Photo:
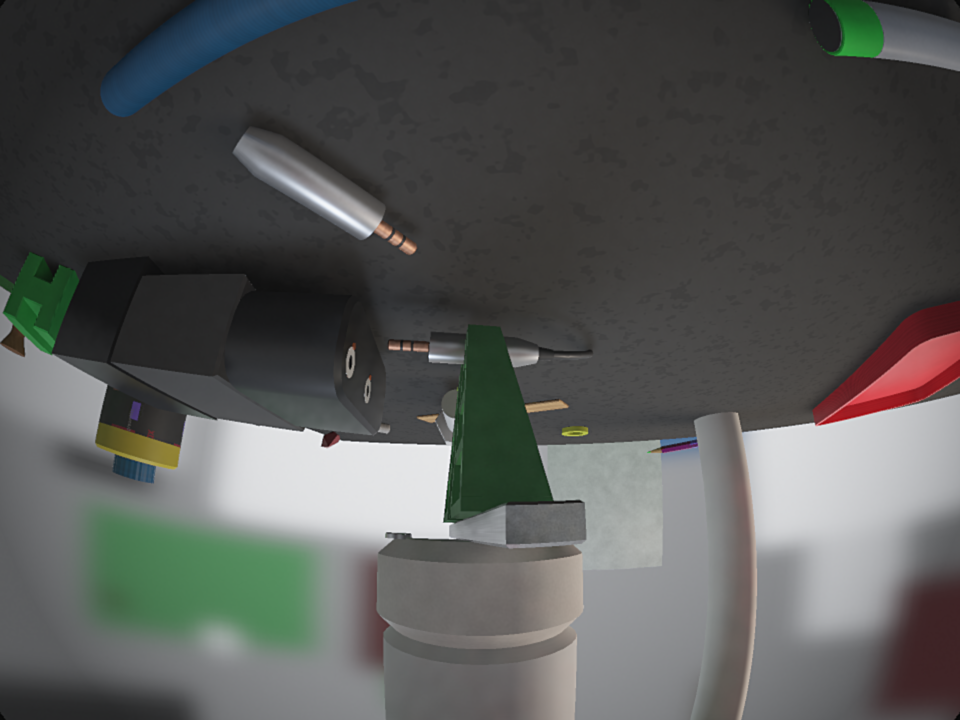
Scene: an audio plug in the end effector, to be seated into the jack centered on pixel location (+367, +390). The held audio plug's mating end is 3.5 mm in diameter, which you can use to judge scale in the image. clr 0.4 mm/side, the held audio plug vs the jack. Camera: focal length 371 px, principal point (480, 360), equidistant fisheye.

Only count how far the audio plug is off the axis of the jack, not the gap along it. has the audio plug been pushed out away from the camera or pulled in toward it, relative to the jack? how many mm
pulled in toward the camera, 6.1 mm

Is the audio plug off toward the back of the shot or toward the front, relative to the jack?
Toward the front

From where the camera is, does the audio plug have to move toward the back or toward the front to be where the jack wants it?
back

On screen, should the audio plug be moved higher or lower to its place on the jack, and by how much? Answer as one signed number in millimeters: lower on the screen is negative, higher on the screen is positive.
-16.4 mm
